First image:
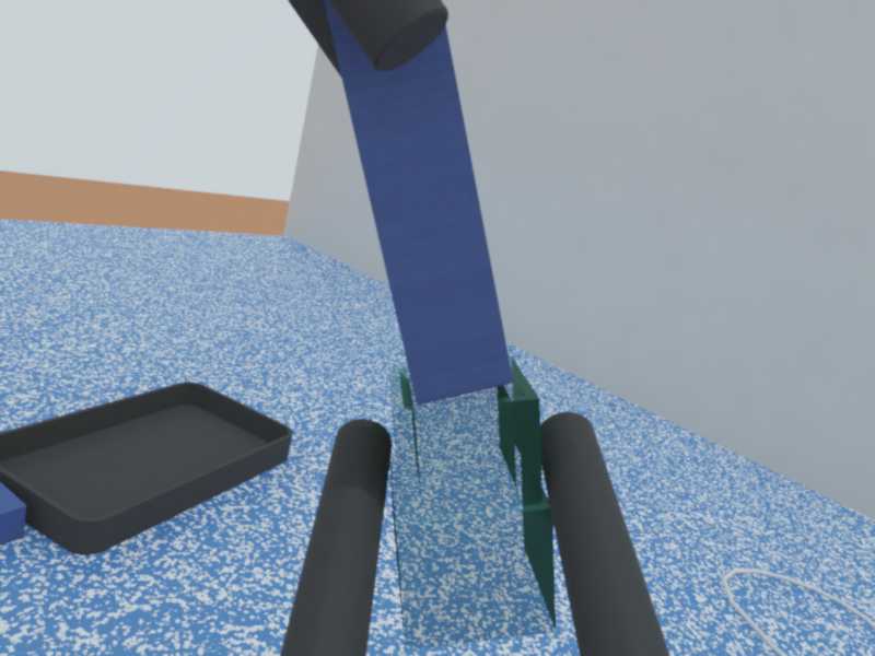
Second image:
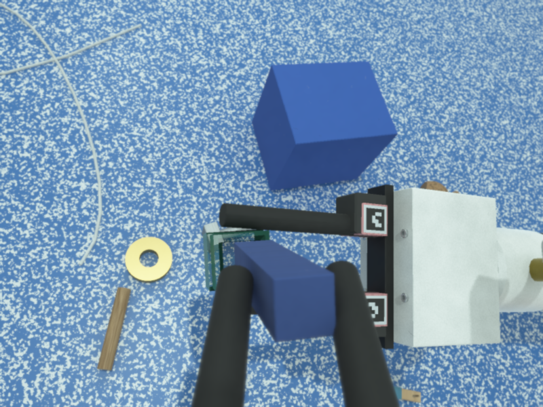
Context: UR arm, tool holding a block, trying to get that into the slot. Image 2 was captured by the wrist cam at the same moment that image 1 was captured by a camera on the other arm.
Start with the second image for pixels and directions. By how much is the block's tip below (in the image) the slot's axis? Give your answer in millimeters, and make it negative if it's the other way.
0
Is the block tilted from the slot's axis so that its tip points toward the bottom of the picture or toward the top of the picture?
Up
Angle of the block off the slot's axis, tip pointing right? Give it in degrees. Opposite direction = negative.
0
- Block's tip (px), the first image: (459, 379)
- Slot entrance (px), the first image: (457, 381)
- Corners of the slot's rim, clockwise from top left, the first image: (408, 370), (495, 362), (512, 392), (413, 402)
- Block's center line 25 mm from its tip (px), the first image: (431, 246)
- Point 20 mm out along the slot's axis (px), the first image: (451, 278)
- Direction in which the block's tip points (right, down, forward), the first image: [0.20, 0.94, 0.26]
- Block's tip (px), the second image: (253, 259)
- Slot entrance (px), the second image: (243, 260)
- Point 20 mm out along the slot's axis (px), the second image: (251, 261)
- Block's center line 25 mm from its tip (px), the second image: (264, 270)
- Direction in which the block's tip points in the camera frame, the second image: [-0.22, -0.03, 0.98]
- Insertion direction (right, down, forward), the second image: [-0.22, 0.10, 0.97]
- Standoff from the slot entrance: 2 mm
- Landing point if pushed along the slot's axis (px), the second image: (252, 259)
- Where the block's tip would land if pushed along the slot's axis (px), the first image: (460, 388)
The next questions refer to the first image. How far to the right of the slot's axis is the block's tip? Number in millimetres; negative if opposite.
0
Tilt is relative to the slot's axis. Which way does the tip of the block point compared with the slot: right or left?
Right
